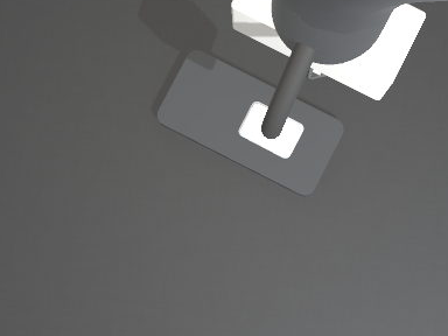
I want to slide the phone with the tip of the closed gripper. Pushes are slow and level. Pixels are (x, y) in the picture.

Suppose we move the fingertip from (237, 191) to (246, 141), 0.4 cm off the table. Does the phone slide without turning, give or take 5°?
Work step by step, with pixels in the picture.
In the picture, it goes mostly up.
The center of mass is at (250, 123).
The push's line passes through the center of mass.
Pushing up, through the center of mass, slides it with almost no turn.
Answer: Yes.
